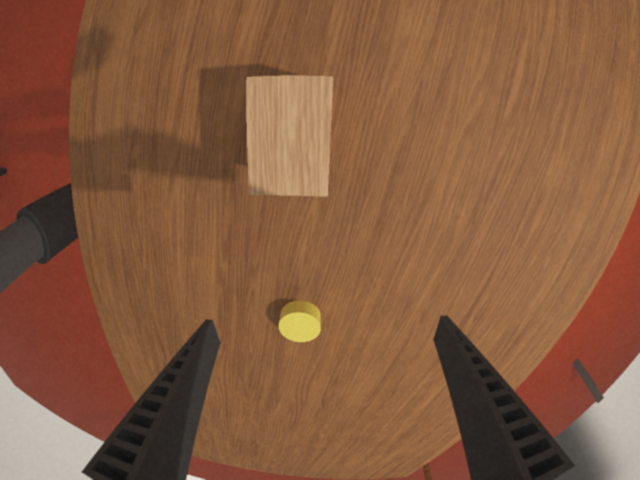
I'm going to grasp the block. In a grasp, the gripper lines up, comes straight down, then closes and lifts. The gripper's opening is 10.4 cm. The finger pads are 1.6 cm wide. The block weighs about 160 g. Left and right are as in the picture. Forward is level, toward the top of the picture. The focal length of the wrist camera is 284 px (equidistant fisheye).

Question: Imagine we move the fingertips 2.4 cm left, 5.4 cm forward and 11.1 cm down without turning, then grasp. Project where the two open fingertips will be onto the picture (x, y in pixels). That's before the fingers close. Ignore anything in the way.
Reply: (223, 165) and (364, 160)

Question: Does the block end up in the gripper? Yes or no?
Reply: Yes

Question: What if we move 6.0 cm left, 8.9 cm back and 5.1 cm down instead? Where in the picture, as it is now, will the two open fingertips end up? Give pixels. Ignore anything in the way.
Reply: (192, 356) and (314, 364)

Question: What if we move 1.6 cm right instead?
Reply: (248, 334) and (465, 325)

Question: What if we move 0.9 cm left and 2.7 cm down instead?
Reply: (216, 296) and (406, 294)

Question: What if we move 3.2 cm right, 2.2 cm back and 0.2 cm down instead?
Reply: (287, 361) and (477, 347)

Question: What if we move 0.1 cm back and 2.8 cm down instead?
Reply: (231, 298) and (420, 295)

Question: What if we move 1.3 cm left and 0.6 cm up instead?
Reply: (188, 338) and (414, 339)

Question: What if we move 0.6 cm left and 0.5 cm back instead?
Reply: (206, 337) and (422, 335)

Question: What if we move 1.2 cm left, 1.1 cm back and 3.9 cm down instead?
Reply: (220, 298) and (393, 297)
